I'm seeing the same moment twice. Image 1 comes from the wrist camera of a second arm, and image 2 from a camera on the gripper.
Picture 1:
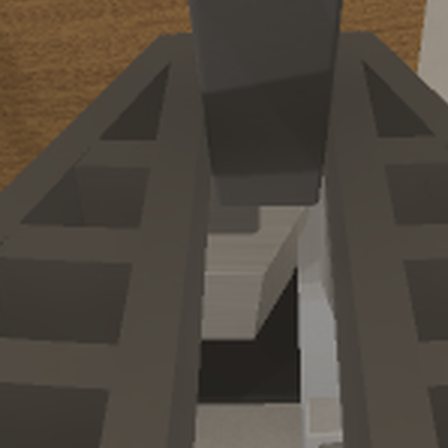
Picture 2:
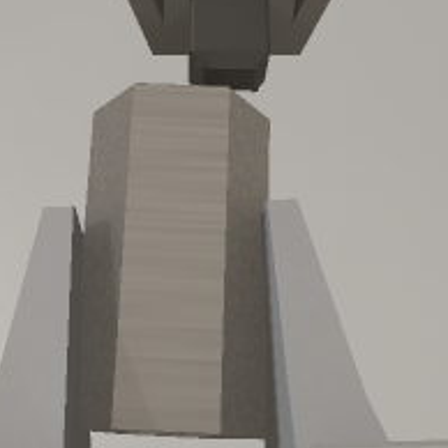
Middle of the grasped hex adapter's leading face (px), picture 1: [210, 187]
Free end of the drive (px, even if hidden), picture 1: [267, 167]
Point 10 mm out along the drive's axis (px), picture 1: [267, 204]
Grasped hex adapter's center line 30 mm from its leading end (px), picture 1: [214, 262]
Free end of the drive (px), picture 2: [228, 80]
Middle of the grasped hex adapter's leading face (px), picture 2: [181, 113]
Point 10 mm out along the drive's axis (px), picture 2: [230, 156]
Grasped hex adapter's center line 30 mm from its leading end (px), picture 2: [169, 370]
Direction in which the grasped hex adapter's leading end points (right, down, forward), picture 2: [0.05, -0.94, 0.32]
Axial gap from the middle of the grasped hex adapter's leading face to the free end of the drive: 4.6 mm
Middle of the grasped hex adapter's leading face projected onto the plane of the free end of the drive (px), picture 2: [181, 79]
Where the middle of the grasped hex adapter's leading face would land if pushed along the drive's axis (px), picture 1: [207, 169]

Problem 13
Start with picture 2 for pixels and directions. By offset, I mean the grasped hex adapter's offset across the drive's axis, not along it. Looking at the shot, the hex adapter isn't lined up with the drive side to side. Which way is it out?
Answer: Left

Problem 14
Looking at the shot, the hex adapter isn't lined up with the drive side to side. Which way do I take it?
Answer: Right

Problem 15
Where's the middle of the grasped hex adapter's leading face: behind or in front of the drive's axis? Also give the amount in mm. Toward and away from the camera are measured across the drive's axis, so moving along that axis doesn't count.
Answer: In front, 0.4 mm

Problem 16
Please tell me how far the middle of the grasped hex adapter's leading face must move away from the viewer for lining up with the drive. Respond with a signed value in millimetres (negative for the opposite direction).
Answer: 0.4

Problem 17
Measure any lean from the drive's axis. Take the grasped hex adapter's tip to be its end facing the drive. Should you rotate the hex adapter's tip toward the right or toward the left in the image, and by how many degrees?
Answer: Toward the left, 2.5°

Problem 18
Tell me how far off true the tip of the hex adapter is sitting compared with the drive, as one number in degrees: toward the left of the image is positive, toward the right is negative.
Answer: -2.5°

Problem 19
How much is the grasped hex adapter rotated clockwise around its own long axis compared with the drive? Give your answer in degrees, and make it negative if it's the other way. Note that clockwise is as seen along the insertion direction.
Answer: 0.0

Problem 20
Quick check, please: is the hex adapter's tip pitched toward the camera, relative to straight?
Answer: Yes

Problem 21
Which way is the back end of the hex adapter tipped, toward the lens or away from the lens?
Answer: Away from the lens

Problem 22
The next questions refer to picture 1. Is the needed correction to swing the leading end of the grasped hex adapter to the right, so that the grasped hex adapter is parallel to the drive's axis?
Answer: No

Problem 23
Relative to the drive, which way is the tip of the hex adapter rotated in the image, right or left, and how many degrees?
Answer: Right, 2.2 degrees

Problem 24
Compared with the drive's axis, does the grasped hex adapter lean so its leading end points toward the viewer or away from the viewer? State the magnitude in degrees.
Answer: Toward, 3.0°

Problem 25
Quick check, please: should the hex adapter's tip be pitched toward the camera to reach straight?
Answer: No
